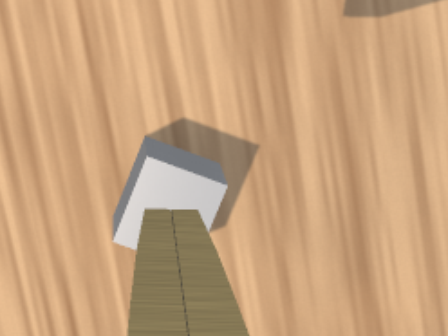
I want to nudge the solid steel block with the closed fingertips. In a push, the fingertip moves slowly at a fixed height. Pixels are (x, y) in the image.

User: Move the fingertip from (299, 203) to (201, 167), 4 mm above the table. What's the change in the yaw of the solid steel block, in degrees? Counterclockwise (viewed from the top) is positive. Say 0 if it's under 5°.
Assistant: 28

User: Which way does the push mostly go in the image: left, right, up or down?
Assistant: left
